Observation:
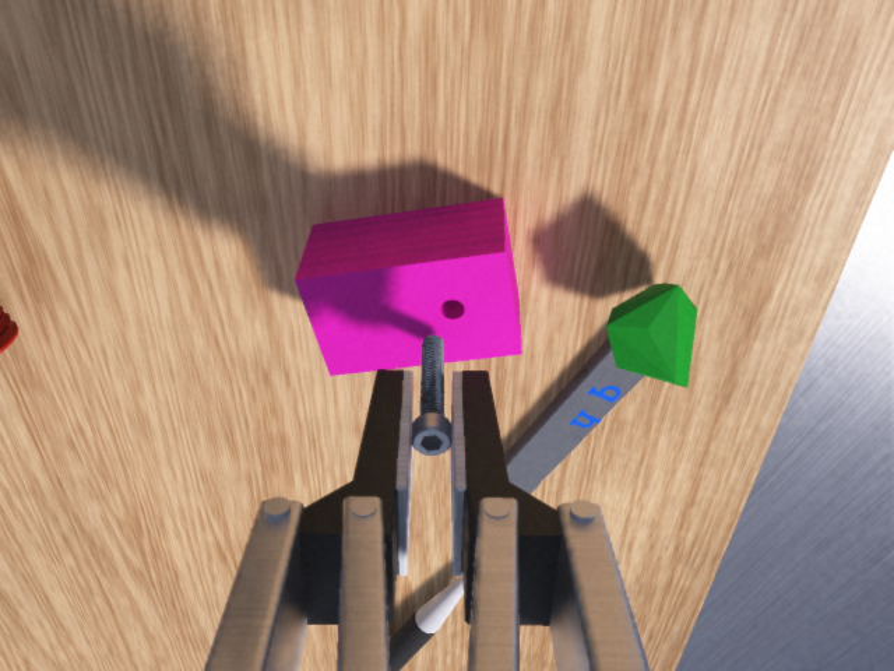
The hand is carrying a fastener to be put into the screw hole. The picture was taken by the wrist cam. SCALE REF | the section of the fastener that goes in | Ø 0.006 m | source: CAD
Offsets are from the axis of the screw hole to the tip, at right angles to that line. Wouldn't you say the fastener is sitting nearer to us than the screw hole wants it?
No
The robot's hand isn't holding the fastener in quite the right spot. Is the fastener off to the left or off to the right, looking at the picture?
It's off to the left.
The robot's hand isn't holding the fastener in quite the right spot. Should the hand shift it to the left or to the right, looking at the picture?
It should shift it to the right.
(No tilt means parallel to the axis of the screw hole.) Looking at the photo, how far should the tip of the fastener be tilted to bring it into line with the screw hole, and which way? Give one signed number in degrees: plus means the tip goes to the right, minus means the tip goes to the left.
2°
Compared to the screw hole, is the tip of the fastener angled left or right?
Left.
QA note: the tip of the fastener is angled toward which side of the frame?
Left
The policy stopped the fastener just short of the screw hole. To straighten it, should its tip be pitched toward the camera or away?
Its tip should be pitched toward the camera.
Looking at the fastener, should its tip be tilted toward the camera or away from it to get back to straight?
toward
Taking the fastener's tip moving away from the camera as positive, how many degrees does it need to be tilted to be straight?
-3°
